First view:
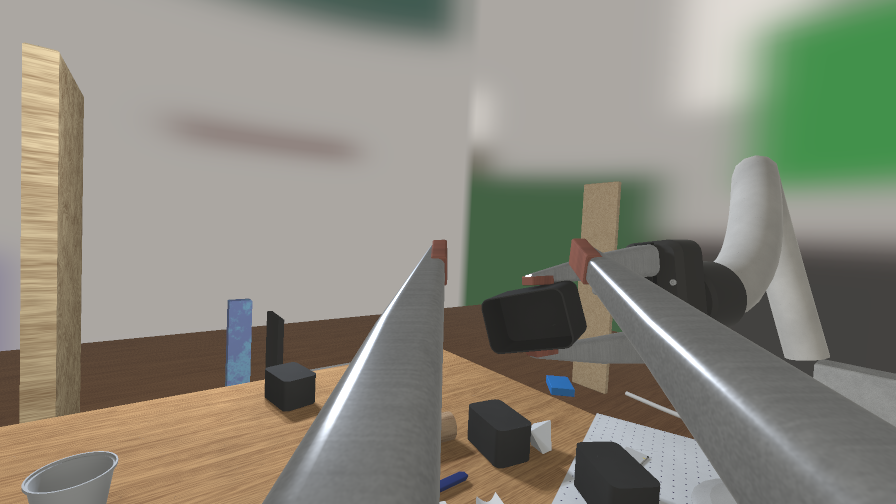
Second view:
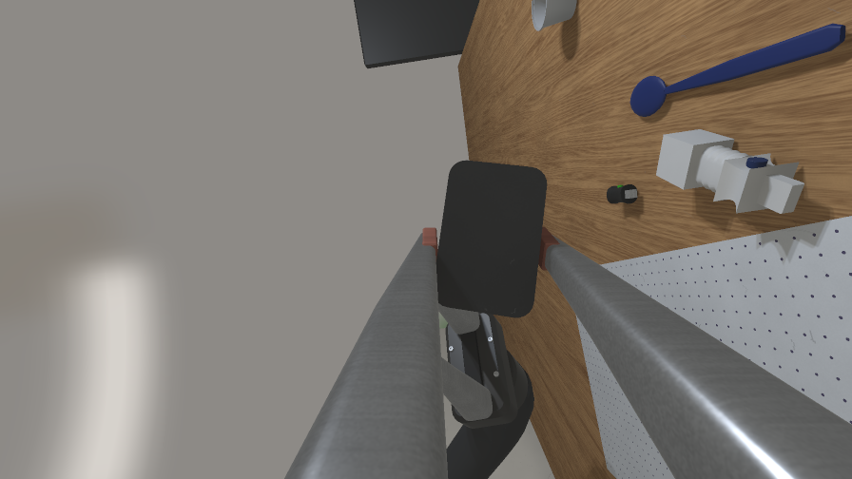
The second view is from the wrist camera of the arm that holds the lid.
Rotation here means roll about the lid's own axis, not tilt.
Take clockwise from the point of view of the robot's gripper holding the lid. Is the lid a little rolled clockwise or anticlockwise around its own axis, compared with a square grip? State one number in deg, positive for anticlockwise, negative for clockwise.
-9
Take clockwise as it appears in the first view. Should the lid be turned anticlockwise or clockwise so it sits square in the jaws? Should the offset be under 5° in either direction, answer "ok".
Clockwise
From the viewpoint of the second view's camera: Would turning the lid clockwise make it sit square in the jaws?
No
